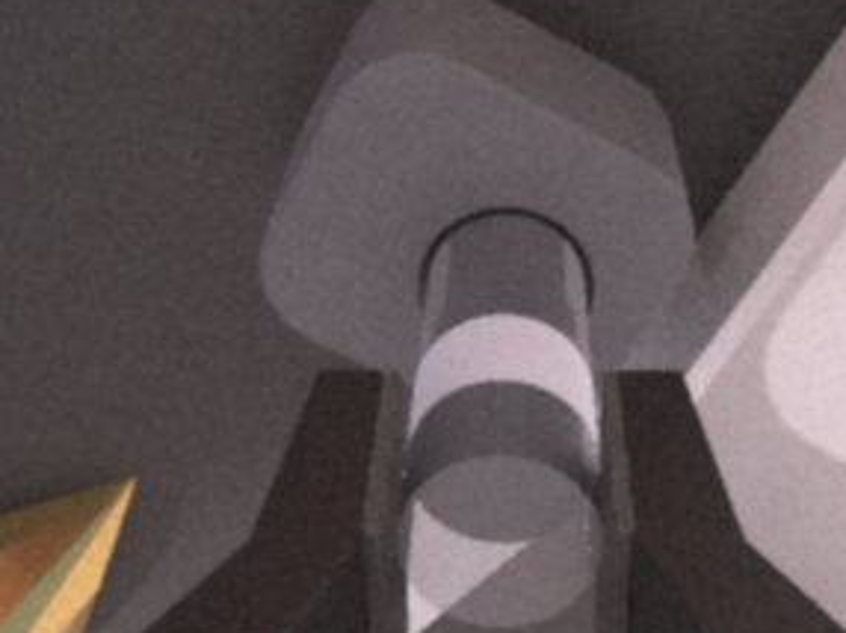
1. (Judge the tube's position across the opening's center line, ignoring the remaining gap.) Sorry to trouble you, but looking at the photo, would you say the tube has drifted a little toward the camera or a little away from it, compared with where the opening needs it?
toward
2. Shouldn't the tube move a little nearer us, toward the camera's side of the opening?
No
